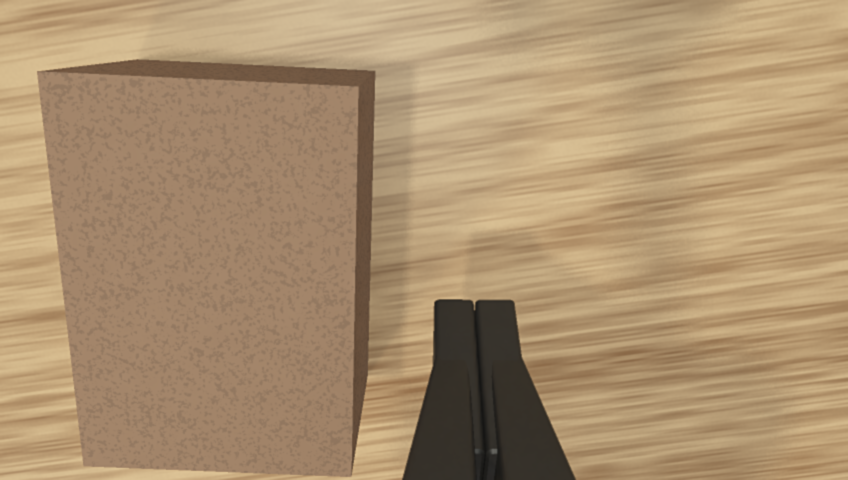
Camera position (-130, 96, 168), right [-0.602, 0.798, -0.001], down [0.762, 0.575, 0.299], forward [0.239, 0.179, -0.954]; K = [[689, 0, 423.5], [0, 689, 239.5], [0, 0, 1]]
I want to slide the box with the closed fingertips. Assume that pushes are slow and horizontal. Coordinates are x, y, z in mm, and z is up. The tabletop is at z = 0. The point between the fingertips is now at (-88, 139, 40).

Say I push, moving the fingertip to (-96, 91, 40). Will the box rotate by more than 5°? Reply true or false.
true
